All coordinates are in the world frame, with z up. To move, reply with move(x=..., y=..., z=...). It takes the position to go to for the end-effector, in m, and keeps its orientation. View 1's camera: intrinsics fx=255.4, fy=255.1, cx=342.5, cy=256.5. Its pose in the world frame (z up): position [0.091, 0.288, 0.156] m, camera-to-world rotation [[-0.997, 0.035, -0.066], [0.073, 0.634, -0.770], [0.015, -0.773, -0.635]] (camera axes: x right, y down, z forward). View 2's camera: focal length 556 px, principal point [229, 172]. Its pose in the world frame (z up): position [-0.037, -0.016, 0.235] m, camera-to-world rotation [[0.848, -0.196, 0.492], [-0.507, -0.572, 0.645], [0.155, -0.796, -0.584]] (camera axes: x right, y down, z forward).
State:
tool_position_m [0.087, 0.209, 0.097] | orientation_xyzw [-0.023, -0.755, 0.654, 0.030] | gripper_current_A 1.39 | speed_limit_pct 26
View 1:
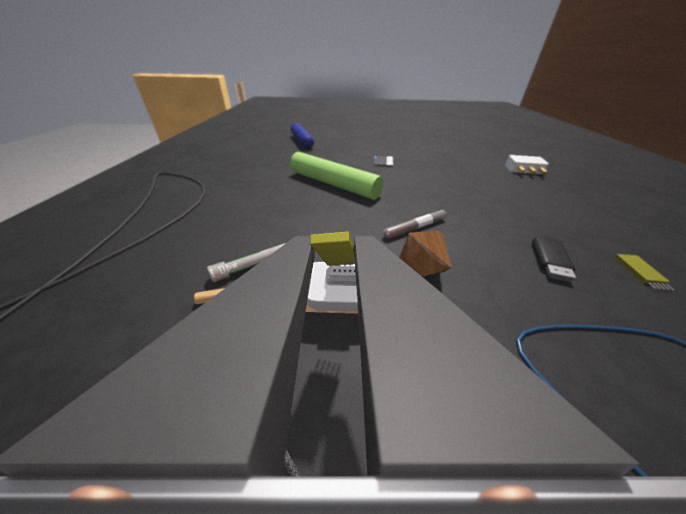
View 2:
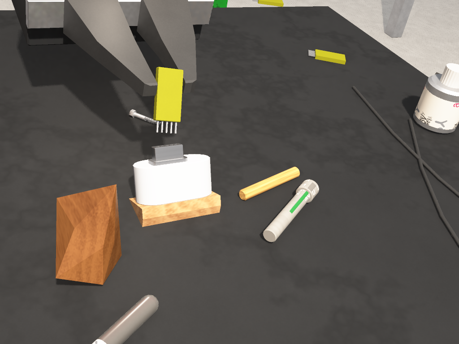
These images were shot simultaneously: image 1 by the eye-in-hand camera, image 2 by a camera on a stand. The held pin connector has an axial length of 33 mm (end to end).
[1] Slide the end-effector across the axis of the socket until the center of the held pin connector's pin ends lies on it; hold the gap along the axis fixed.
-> move(x=0.087, y=0.209, z=0.097)
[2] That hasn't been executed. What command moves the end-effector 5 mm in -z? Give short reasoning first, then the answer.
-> Now at [0.087, 0.209, 0.097]
Move by [0.000, 0.000, -0.005]
x: 0.087 + 0.000 = 0.087
y: 0.209 + 0.000 = 0.209
z: 0.097 - 0.005 = 0.092
So: move(x=0.087, y=0.209, z=0.092)
